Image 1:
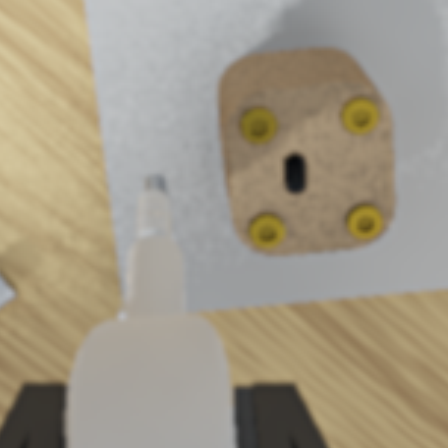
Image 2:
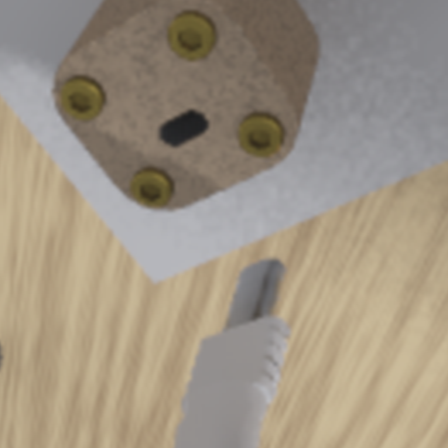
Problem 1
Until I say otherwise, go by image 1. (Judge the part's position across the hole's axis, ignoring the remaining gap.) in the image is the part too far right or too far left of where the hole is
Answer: too far left
